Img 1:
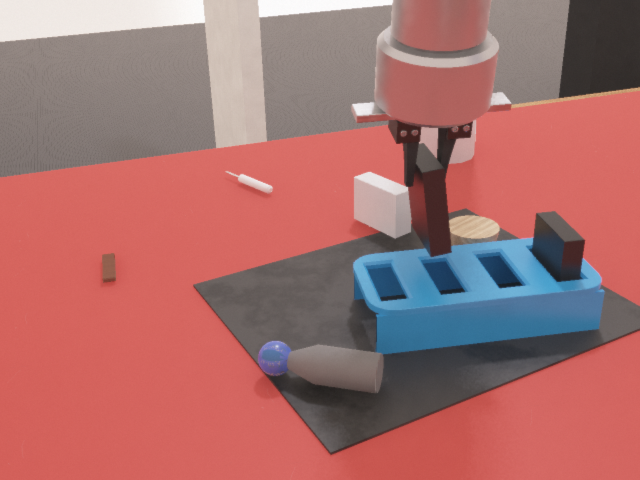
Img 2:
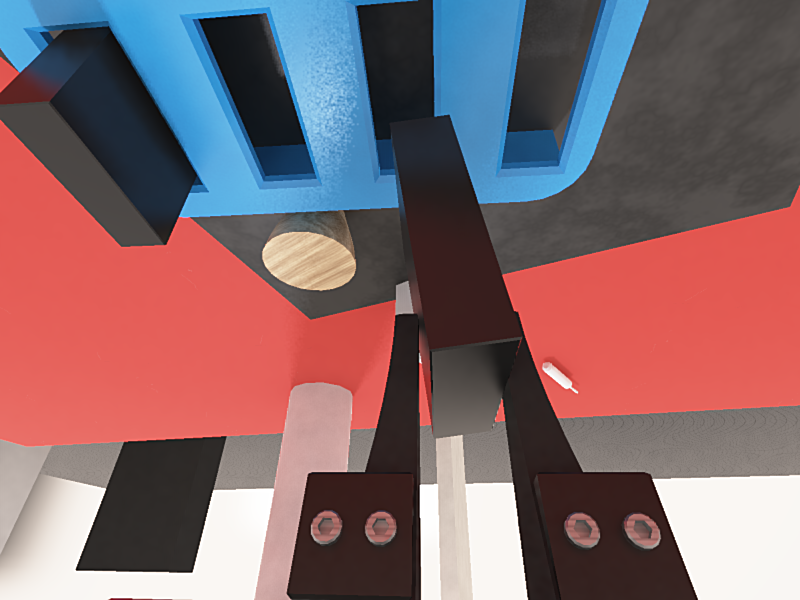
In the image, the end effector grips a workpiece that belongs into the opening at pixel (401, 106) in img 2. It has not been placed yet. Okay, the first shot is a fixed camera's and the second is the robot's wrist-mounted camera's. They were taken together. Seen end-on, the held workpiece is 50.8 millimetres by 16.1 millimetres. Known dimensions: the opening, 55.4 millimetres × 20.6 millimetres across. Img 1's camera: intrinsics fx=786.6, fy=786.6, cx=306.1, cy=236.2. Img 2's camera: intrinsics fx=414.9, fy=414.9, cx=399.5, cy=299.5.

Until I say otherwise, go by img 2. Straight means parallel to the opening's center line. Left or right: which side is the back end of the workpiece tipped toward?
Right

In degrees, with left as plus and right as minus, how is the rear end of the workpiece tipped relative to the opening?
-8°

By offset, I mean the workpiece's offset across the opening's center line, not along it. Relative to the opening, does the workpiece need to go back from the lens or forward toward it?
Forward toward the lens, 15.9 mm.

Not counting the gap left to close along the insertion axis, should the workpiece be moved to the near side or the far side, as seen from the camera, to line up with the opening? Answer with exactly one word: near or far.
near

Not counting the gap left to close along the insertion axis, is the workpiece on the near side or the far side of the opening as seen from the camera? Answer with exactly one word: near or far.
far

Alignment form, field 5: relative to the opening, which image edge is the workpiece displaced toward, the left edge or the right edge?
Right edge

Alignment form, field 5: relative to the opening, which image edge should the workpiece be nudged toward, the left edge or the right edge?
Left edge
